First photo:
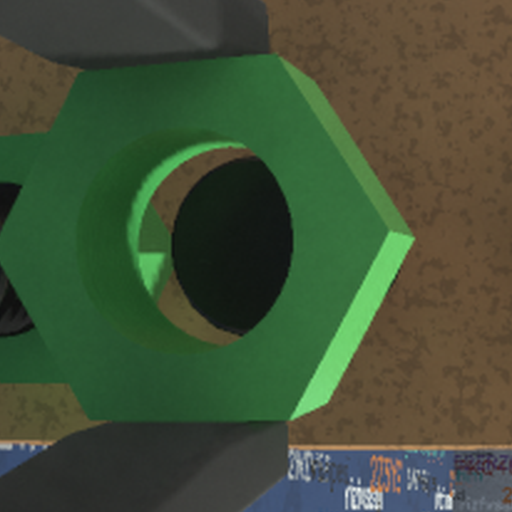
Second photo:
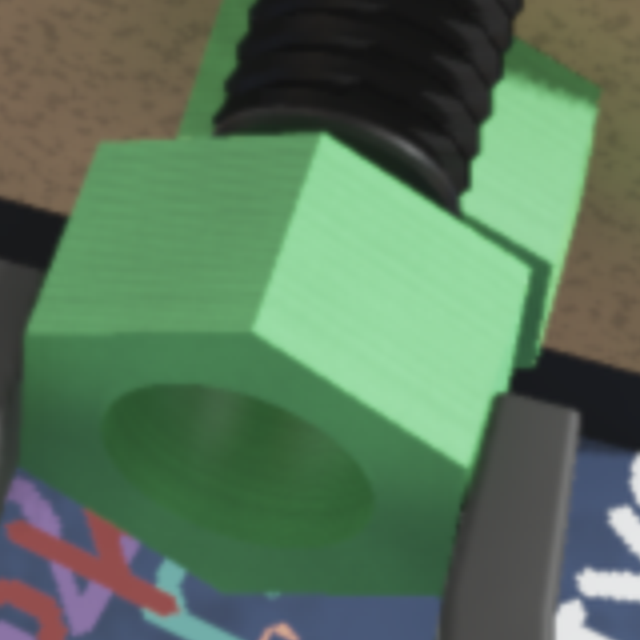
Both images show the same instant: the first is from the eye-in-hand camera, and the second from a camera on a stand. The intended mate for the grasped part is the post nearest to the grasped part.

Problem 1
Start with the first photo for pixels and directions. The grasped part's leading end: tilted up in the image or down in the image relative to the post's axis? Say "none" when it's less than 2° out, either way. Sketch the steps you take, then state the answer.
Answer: Leading end at [232, 245]
20 mm back along its center line: [182, 240]
If it were straight, that would be at [170, 245]
The difference has a component of 4.9 px up in the image
At about 9.37 px/mm, that's 4.9 / 9.37 = 0.5 mm
Its tail end leans asin(0.5 / 20) = 1° that way, so its leading end points down in the image
=> none
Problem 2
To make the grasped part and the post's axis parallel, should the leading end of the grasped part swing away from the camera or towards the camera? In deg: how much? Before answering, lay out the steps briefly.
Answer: If it were straight, the grasped part would be seen about 19° from end-on
It's seen about 15° from end-on
Its tail end leans 19 - 15 = 4° towards the camera, so its leading end points away from the camera
=> 4° towards
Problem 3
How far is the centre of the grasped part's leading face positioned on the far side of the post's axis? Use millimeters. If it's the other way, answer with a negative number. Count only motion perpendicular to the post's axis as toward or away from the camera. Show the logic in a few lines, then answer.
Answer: The first photo: leading end at [232, 245], post at [253, 246]
The second photo: leading end at [305, 271], post at [329, 192]
Let g be the gap along the axis, d the offset away from the first photo's camera, and s the offset downward in the first photo
s ≈ 0.0 mm
In the first photo it looks 2.5 mm out along the axis: 0.32 g + 0.95 d = 2.5
In the second photo it looks 7.2 mm out along the axis: 0.88 g + 0.47 d - 0.02 s = 7.2
Solving: g = 8.3 mm, d = -0.2 mm
=> -0.2
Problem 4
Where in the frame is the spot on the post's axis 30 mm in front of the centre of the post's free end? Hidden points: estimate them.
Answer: [162, 245]
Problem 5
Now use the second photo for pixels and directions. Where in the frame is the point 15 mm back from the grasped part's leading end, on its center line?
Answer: [255, 414]
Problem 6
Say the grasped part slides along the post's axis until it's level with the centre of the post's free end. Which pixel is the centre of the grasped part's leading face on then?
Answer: [329, 191]
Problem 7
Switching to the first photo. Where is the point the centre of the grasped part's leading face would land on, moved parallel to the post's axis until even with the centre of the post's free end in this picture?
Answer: [254, 245]
